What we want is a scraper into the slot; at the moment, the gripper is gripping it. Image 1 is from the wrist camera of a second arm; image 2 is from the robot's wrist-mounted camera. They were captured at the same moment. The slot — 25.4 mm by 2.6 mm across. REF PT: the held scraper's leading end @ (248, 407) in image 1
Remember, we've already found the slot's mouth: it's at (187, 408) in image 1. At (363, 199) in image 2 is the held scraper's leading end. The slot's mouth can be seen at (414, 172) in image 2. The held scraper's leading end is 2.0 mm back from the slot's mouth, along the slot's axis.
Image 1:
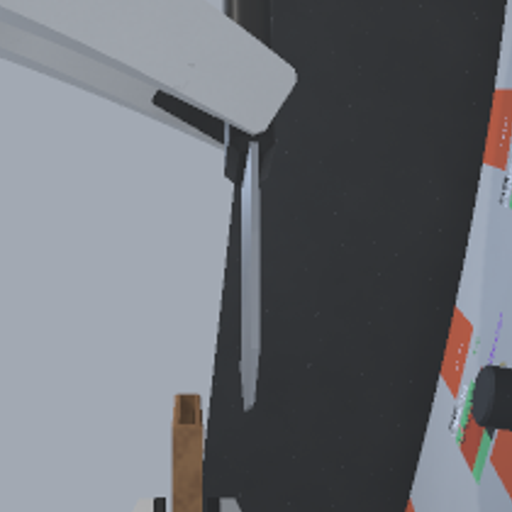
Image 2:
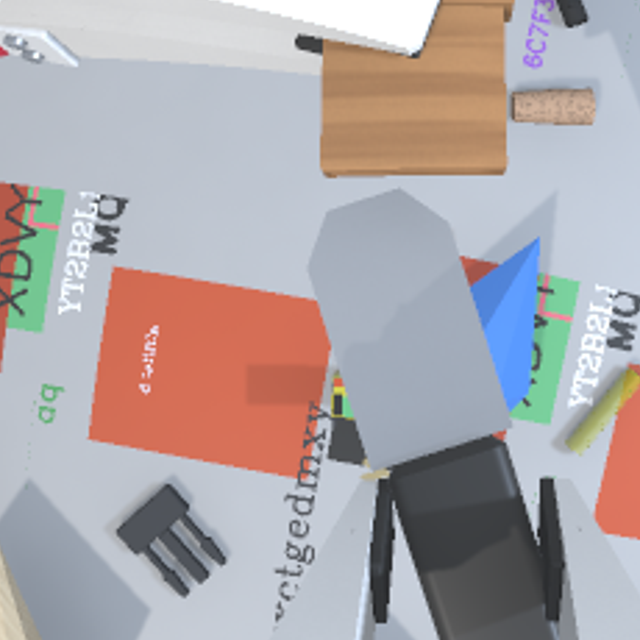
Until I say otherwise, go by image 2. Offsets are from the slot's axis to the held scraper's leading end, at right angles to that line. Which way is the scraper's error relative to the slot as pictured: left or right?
Left
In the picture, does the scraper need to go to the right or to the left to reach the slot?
It needs to go to the right.
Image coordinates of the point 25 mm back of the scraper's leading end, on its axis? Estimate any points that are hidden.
(409, 344)
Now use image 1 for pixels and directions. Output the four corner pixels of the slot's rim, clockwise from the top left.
(180, 394), (194, 394), (195, 424), (179, 424)
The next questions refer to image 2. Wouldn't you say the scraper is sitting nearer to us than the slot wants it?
No
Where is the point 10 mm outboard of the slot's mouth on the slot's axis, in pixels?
(414, 236)
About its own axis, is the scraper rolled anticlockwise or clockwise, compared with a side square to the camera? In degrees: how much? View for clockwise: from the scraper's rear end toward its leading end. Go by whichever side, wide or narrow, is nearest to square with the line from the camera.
Anticlockwise, 1°
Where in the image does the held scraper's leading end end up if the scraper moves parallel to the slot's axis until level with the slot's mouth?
(363, 188)
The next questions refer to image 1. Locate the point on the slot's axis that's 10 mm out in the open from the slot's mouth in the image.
(187, 353)
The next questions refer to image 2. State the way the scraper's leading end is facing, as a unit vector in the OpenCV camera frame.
[-0.30, -0.95, -0.11]
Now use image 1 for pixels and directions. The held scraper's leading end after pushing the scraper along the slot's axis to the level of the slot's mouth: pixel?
(248, 419)
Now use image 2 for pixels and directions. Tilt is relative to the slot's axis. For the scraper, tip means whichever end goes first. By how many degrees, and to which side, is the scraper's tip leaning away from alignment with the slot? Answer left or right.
17 degrees, left
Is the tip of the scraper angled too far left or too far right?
Too far left
